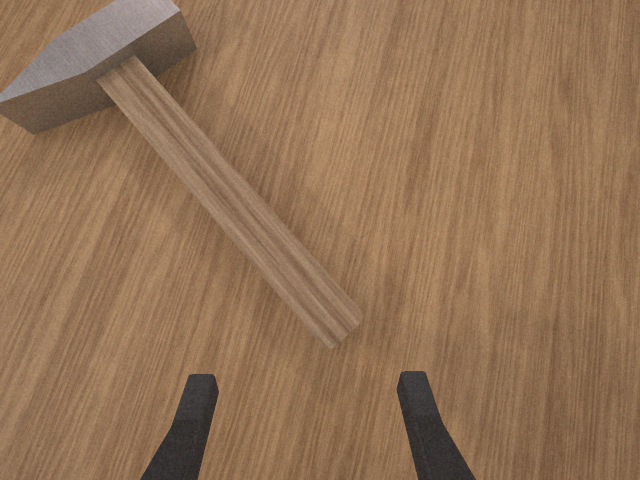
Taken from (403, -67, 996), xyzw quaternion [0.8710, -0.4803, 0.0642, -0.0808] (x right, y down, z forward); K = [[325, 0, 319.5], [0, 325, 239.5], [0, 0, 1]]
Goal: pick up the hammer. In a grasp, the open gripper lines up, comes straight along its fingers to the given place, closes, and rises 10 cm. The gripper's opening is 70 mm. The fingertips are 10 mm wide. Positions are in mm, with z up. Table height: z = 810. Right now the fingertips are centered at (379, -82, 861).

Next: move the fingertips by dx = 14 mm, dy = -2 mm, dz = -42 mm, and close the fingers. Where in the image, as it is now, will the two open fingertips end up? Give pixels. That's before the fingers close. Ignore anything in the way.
(258, 342) and (393, 341)

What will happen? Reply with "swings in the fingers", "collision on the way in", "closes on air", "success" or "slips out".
slips out

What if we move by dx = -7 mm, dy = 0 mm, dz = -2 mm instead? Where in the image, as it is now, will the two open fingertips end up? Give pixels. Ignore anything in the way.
(207, 398) and (387, 395)

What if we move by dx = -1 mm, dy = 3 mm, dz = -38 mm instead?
(232, 365) and (371, 363)
